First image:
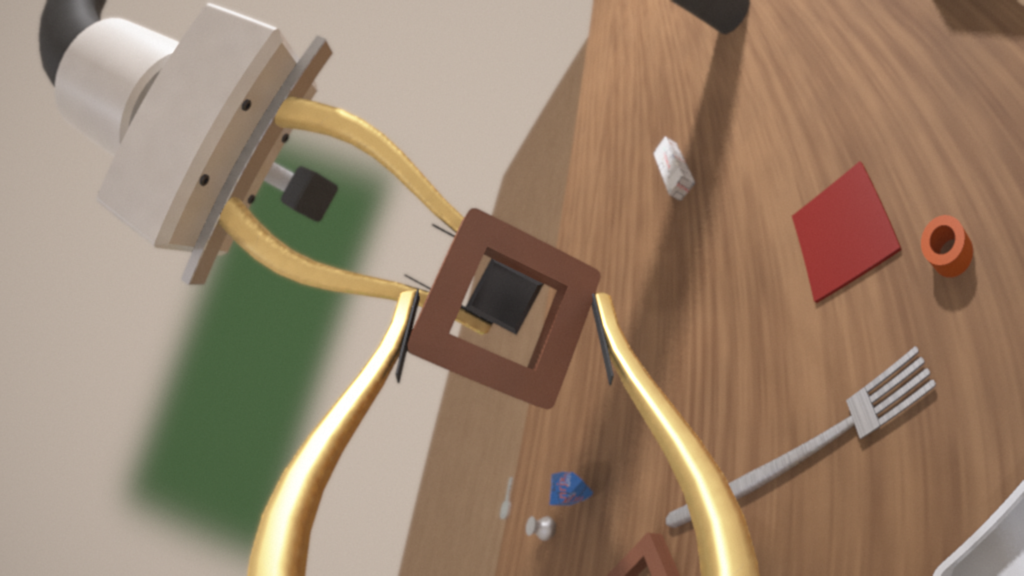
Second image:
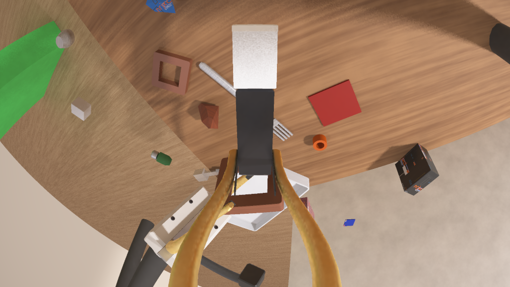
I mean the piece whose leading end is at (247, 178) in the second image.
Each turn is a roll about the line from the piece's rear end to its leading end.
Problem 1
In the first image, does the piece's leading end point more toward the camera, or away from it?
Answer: Away

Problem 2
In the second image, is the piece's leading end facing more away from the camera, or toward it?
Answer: Toward

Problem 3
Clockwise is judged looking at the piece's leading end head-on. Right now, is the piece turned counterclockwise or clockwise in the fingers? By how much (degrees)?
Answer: Counterclockwise, 22°

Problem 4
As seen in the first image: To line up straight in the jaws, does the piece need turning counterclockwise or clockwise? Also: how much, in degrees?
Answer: Counterclockwise, 22°
